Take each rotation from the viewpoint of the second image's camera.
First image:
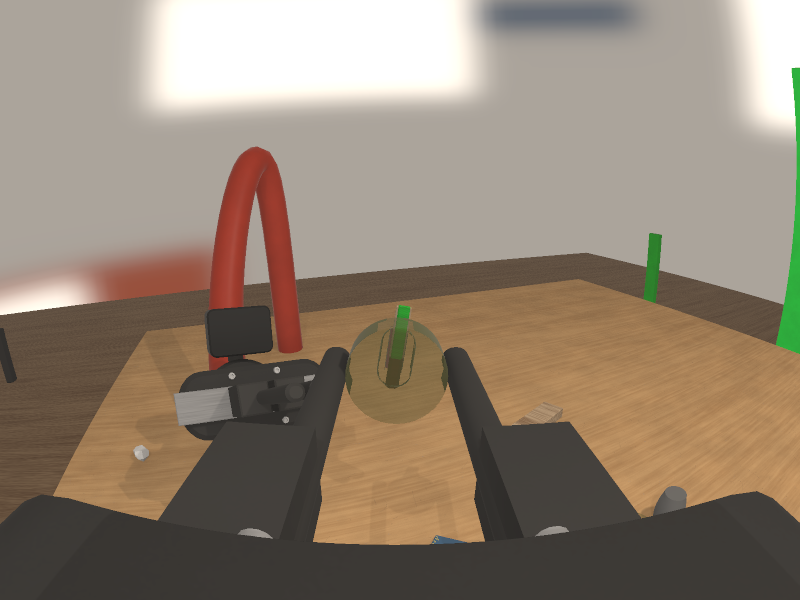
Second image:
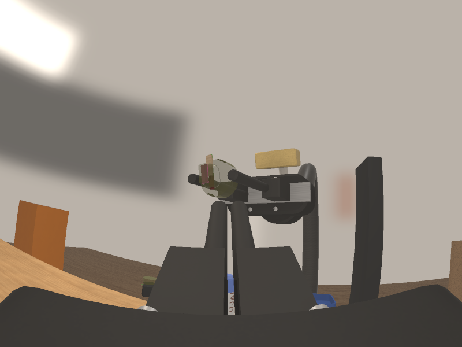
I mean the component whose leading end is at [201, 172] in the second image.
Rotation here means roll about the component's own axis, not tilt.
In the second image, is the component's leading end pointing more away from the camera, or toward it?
Toward

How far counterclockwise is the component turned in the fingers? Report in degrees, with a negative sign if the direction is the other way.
8

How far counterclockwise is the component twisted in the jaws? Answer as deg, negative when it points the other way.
8
